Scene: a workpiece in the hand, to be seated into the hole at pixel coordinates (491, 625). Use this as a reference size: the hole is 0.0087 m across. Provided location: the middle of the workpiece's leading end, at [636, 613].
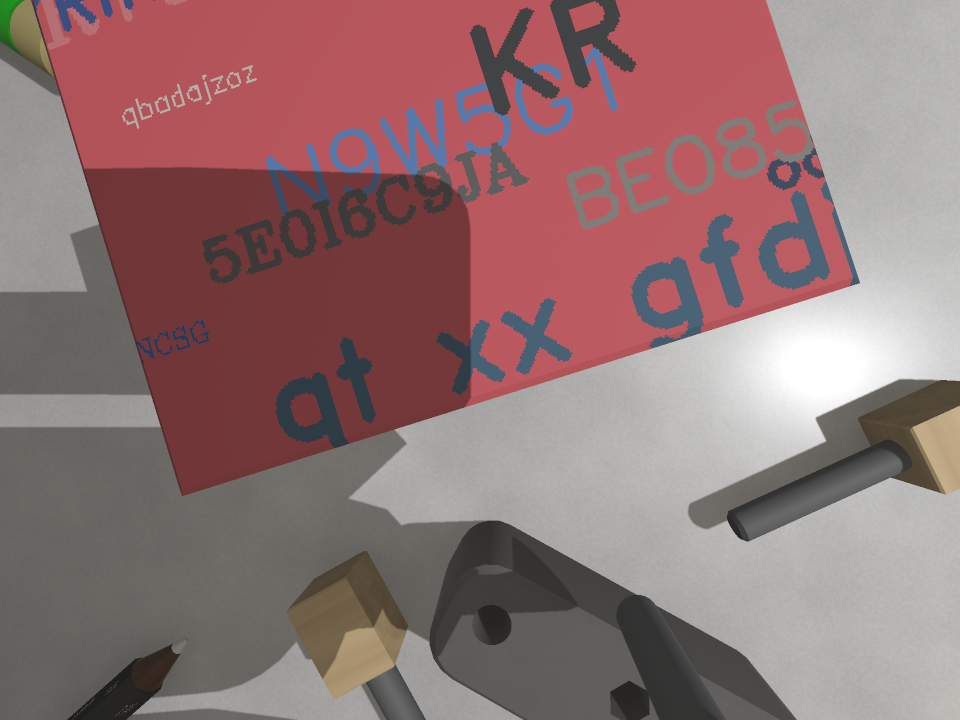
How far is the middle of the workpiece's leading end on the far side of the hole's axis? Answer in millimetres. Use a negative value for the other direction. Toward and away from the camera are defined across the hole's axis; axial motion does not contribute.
-2.1
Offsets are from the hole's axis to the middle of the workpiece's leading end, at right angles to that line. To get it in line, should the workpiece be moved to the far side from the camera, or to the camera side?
To the far side from the camera, 2.1 mm.
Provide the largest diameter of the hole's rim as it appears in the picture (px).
40 px
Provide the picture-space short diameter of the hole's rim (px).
39 px
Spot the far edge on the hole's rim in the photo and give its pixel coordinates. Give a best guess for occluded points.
[495, 644]
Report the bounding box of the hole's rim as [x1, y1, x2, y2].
[471, 605, 511, 644]
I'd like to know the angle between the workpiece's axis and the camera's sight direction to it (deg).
31 degrees
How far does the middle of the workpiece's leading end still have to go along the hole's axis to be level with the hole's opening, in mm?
9.6 mm
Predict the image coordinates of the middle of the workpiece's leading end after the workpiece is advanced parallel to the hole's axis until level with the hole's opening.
[623, 589]
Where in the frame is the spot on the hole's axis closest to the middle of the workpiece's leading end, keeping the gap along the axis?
[490, 652]
